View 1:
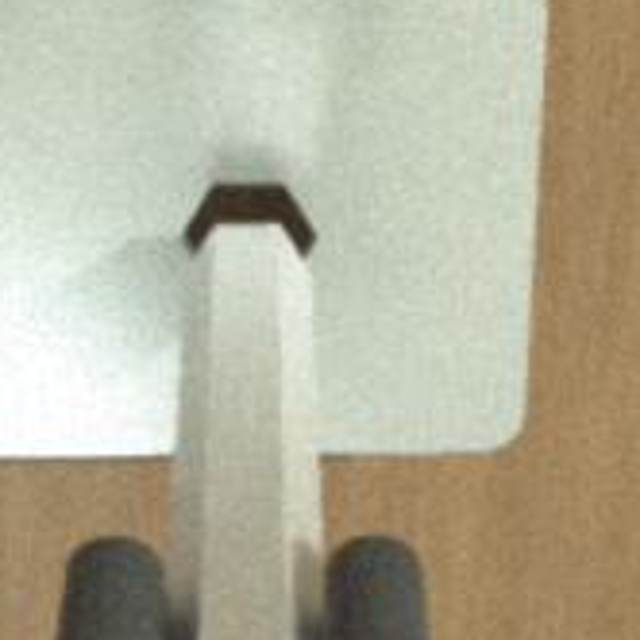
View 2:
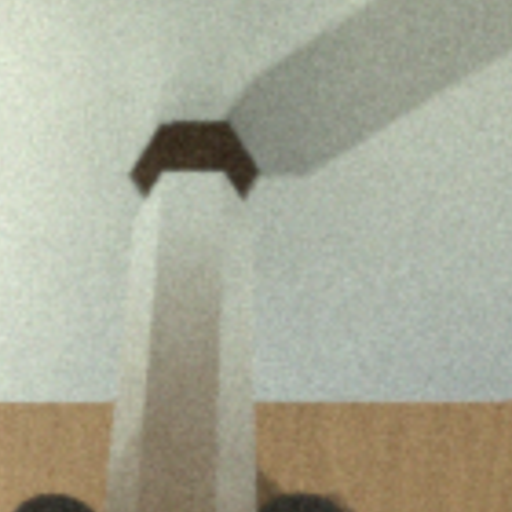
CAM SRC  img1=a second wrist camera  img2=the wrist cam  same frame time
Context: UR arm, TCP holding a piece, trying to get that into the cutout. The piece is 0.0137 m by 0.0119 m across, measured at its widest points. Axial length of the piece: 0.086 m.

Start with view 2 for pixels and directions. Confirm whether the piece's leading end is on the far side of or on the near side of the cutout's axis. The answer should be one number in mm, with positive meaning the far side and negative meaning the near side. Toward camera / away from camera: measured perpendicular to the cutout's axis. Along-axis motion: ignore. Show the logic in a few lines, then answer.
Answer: View 2: leading end at (193, 219), cutout at (195, 175)
View 1: leading end at (247, 273), cutout at (248, 238)
Let g be the gap along the axis, d the offset away from view 2's camera, and s the offset to the right in view 2
s ≈ 0.0 mm
In view 2 it looks 5.0 mm out along the axis: 0.43 g + 0.9 d = 5.0
In view 1 it looks 3.9 mm out along the axis: 0.45 g - 0.9 d = 3.9
Solving: g = 10.1 mm, d = 0.7 mm
Answer: 0.7
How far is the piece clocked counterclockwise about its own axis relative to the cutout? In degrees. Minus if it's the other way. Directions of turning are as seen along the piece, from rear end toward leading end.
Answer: 0
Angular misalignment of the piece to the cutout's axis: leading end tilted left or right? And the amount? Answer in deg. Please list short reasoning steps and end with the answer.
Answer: Leading end at (193, 219)
50 mm back along its center line: (182, 458)
If it were straight, that would be at (185, 458)
The difference has a component of 3.7 px left
At about 10.63 px/mm, that's 3.7 / 10.63 = 0.3 mm
Its rear end leans asin(0.3 / 50) = 0° that way
Answer: 0°
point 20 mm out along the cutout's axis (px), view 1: (246, 322)
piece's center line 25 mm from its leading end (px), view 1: (246, 389)
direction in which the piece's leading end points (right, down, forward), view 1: [0.00, -0.51, 0.86]
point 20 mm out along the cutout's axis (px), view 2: (192, 253)
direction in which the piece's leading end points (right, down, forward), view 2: [0.03, -0.51, 0.86]
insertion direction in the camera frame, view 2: [0.02, -0.51, 0.86]
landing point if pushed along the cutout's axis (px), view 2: (195, 180)
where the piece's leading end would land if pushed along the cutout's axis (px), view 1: (248, 232)
